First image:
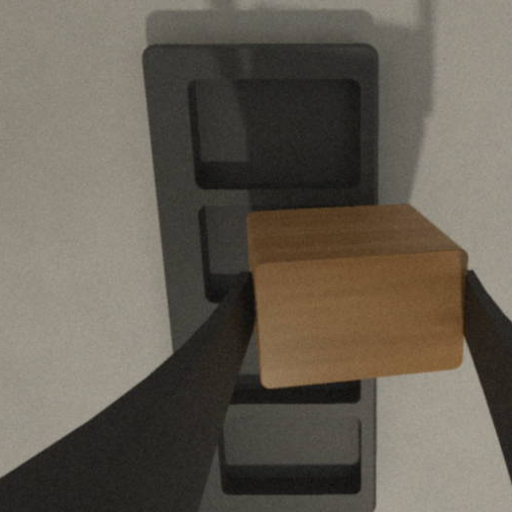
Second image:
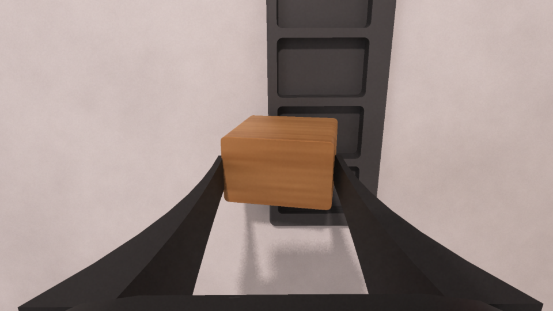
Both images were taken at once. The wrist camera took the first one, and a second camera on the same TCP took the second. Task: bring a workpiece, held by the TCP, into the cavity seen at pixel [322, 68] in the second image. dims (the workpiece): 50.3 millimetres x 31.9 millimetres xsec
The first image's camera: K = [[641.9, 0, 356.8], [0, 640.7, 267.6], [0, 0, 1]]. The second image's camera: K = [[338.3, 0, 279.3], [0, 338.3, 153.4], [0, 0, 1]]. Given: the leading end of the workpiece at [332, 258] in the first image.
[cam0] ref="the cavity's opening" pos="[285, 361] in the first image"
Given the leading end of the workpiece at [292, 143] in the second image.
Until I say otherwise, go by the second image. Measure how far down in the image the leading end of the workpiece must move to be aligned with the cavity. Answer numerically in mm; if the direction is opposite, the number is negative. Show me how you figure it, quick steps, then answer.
Leading end at [292, 143], cavity at [322, 68]
Gap along the axis ≈ 12.3 mm
Pushed straight in, it lands at [291, 137]
Its miss has a component of 69.3 px down in the image
Scale that way ≈ 1.69 px/mm
Offset = 69.3 / 1.69 = 41.0 mm
Final answer: -41.0
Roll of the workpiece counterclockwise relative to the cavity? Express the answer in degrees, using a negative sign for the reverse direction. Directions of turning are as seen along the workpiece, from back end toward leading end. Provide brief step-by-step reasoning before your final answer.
Across its leading end, its midline runs from [249, 141] to [336, 146]
Matched to the cavity, that would run from [249, 141] to [336, 146]
So it's rolled about 0°
Final answer: 0
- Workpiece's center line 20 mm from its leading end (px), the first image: [344, 280]
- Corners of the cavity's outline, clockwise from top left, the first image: [206, 317], [360, 316], [361, 403], [214, 404]
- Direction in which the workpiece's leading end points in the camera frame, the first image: [-0.20, -0.32, 0.93]
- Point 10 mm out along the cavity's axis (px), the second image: [324, 70]
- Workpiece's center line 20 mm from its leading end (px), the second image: [286, 154]
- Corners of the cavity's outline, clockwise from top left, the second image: [276, 37], [370, 37], [365, 97], [277, 97]
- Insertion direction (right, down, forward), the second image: [0.00, -0.33, 0.95]
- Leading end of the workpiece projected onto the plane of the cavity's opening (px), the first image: [334, 246]
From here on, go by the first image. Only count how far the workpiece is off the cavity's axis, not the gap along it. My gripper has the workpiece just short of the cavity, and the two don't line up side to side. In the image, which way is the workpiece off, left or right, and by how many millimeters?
Right, 8.9 mm
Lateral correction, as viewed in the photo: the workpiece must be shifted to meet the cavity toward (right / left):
Left
